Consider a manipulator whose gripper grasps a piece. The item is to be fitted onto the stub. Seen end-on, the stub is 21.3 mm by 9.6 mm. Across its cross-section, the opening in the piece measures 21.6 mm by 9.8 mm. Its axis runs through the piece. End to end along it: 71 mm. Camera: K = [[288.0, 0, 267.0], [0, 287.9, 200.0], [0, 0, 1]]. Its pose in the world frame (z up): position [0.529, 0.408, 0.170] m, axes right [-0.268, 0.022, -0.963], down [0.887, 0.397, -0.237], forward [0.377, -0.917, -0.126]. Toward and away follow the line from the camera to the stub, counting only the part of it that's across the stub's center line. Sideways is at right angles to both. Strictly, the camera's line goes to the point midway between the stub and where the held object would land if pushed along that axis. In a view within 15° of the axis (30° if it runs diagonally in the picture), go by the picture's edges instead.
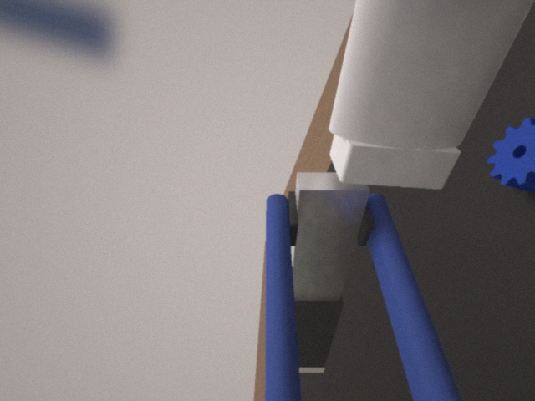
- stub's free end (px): (332, 181)
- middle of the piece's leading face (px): (381, 170)
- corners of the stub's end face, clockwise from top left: (297, 172), (362, 172), (370, 190), (299, 190)
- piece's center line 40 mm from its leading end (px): (436, 18)
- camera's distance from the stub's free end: 9.3 cm
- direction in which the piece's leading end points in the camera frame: [-0.08, 0.81, 0.59]
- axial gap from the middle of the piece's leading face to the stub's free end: 0.33 cm
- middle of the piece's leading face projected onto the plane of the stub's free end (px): (379, 179)

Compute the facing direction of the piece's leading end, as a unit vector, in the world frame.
[0.96, -0.22, -0.19]

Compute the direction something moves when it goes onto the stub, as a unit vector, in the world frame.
[0.93, -0.27, -0.26]

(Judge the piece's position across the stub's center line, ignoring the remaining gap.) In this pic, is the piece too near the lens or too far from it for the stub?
Too far

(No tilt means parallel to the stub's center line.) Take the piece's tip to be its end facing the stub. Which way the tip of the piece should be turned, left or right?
It should be turned to the right.

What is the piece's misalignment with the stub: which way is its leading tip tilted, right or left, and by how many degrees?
Left, 3 degrees

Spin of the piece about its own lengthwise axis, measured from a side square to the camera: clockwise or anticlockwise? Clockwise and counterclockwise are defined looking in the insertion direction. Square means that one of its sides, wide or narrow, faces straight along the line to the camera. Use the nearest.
anticlockwise

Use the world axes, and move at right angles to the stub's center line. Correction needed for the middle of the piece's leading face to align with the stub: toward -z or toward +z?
+z

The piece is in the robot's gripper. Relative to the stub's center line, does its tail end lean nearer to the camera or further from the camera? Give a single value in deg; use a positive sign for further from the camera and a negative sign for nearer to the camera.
+4

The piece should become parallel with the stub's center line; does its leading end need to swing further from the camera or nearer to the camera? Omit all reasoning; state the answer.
further

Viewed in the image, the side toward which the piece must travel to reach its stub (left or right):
Left
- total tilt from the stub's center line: 5 degrees
